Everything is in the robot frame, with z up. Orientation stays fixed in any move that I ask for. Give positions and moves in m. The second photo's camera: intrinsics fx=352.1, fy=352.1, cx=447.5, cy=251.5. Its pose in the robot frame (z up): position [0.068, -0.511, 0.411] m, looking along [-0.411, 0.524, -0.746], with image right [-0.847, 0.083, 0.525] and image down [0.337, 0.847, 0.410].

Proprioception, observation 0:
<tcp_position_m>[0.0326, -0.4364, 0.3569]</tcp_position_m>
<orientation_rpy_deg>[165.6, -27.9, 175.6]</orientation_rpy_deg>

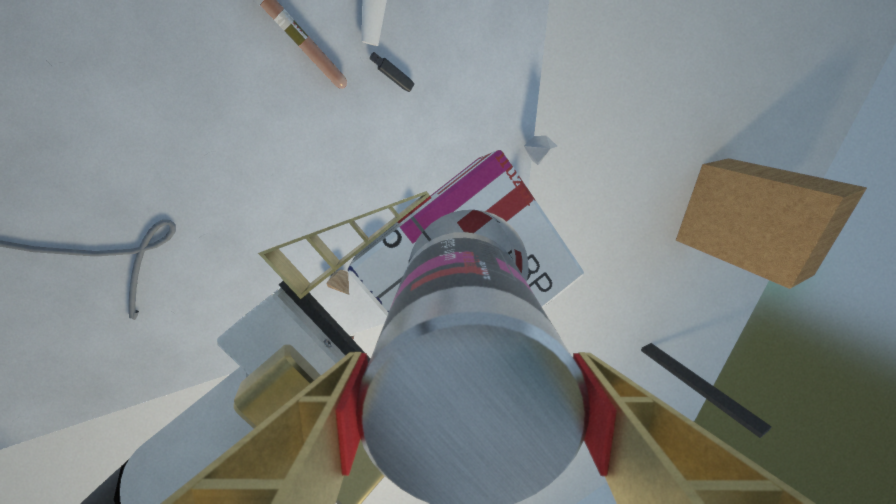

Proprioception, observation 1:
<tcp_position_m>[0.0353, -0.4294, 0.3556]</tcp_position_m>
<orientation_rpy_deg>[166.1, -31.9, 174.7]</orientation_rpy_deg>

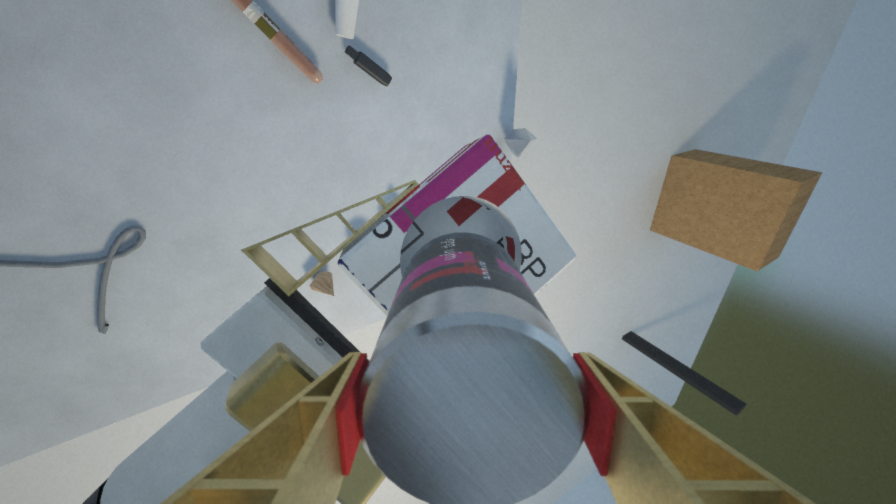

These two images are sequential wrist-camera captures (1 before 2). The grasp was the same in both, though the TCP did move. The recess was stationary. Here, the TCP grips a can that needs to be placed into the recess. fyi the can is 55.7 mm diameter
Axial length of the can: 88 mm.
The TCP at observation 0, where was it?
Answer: [0.0326, -0.4364, 0.3569]
